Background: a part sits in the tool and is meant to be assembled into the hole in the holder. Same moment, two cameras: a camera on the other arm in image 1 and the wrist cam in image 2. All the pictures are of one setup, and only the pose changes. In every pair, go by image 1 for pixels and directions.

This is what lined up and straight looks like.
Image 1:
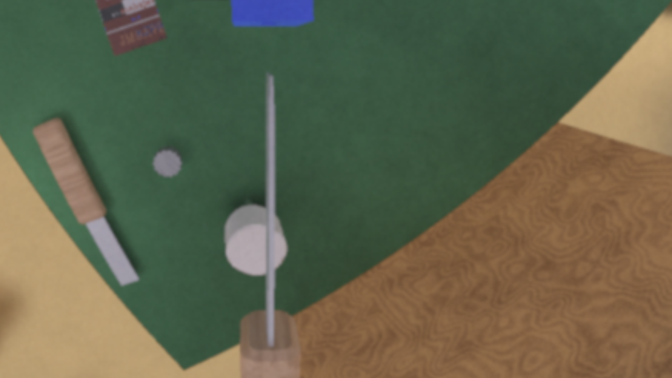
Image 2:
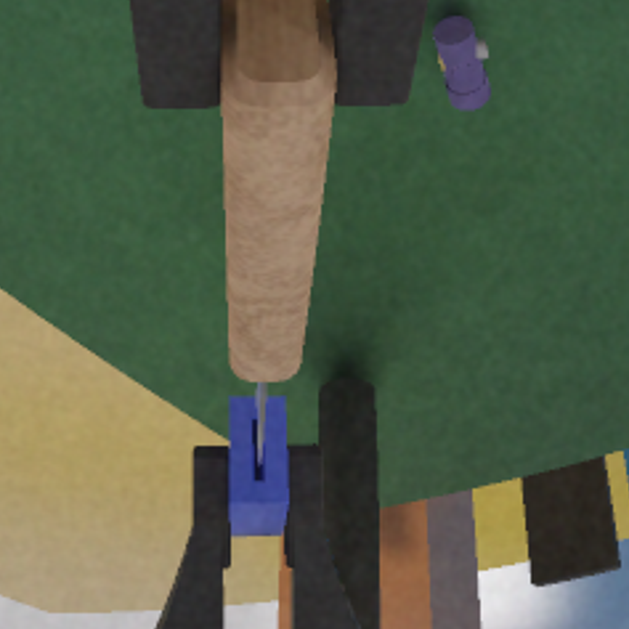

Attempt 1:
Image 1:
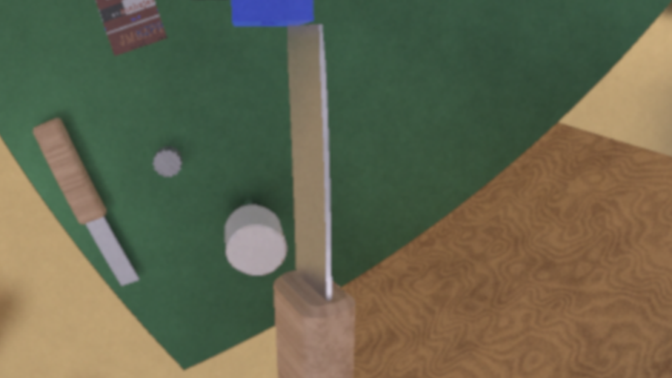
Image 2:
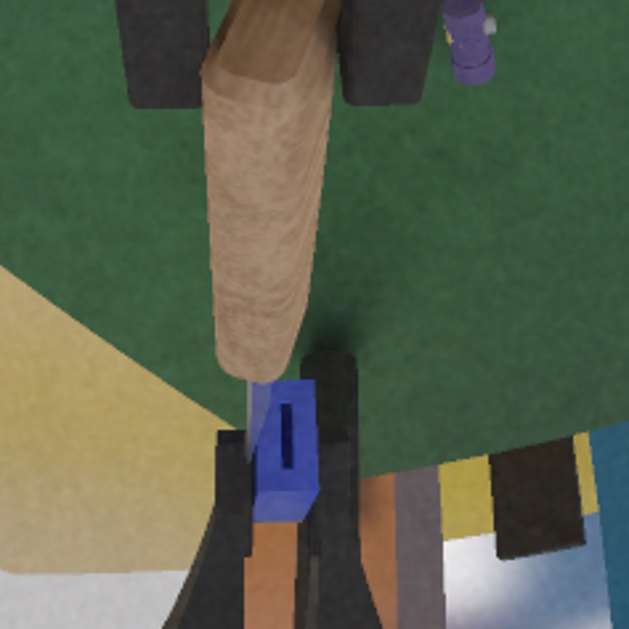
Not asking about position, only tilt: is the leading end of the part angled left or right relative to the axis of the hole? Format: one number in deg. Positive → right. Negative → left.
-2.4
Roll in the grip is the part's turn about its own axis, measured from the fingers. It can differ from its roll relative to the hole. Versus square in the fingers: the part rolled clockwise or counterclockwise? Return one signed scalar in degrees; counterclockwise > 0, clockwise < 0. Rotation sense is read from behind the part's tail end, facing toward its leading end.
-18.8
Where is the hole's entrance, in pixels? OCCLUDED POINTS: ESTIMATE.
(269, 23)
